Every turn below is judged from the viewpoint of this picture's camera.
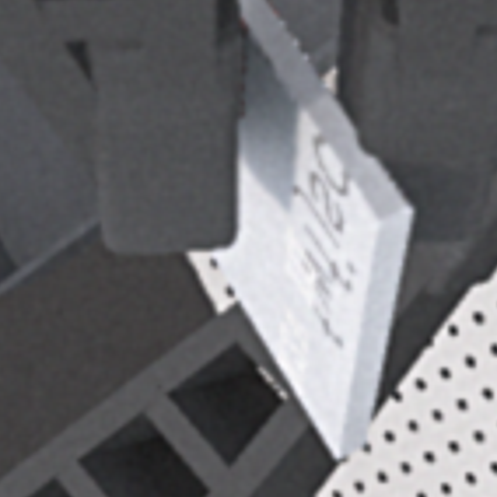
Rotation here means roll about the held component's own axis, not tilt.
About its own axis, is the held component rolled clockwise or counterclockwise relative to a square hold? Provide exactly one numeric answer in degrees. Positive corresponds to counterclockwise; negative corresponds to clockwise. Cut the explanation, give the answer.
26
